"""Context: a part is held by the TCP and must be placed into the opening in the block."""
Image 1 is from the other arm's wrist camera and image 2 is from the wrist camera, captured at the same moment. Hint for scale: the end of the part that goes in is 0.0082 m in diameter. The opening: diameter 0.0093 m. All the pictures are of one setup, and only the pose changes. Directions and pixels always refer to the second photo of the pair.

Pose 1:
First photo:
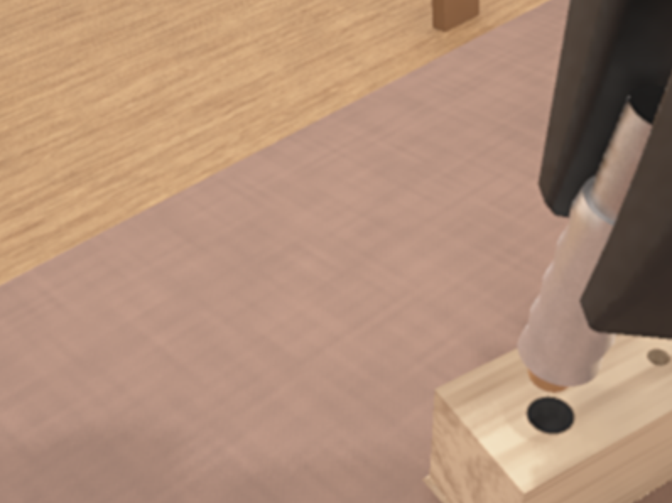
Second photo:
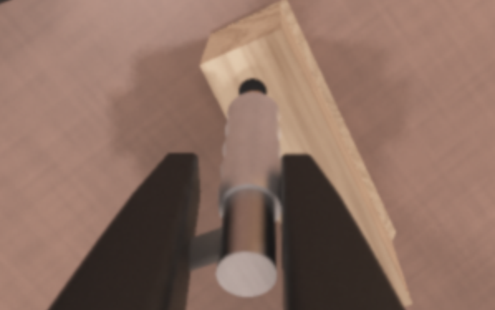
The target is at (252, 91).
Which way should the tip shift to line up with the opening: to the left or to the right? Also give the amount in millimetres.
0.7 mm left

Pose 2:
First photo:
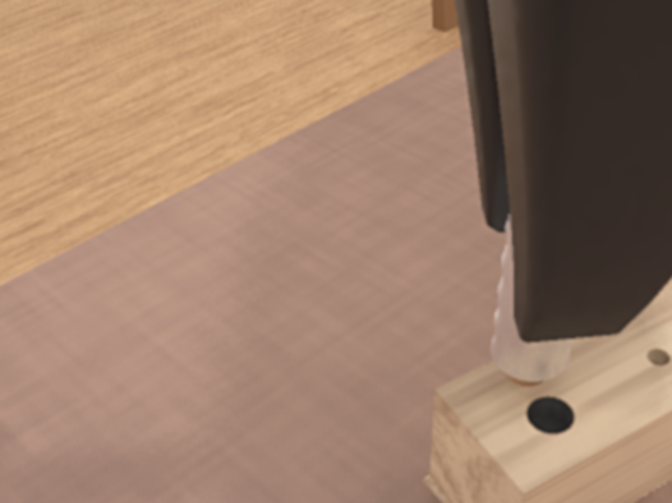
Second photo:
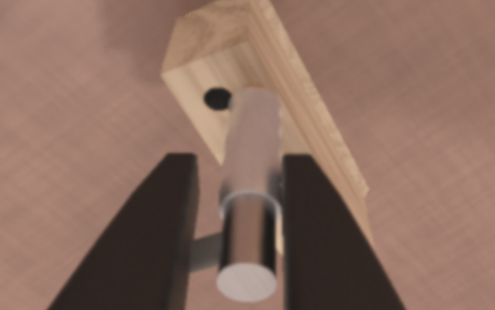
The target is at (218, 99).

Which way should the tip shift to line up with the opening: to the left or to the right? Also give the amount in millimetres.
10.8 mm left

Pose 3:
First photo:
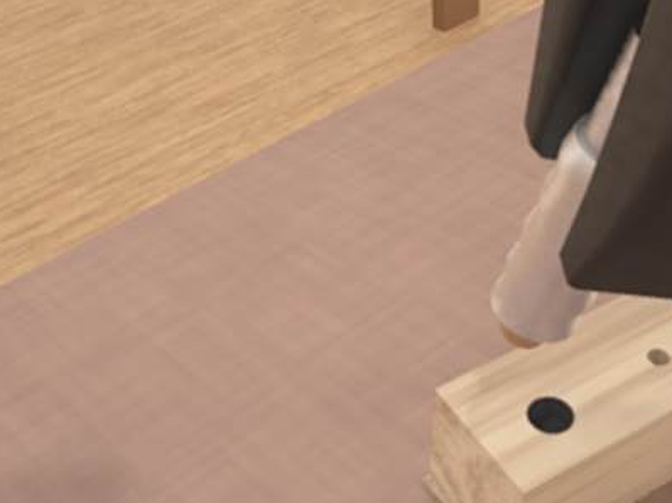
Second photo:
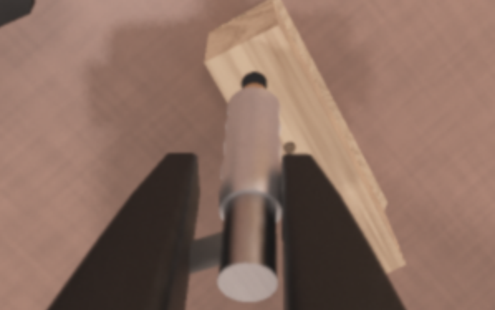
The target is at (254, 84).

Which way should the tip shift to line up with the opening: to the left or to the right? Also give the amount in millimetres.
0.2 mm right

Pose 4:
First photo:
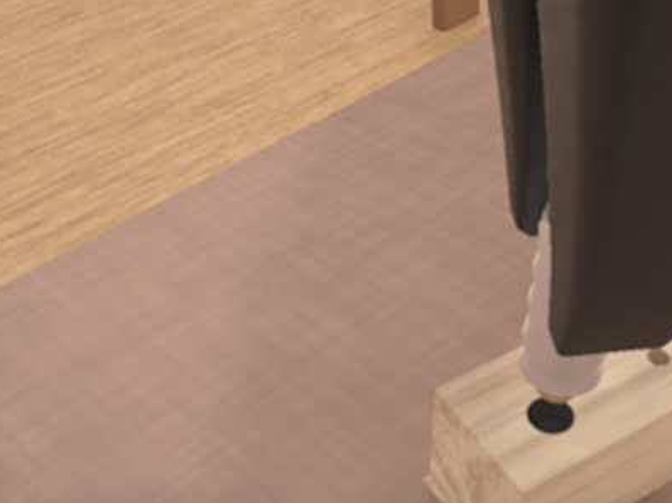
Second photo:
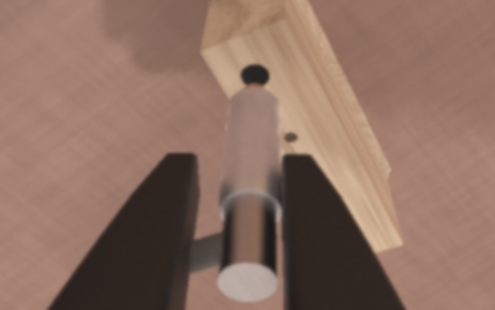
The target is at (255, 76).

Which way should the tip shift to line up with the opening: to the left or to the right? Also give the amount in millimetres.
0.0 mm
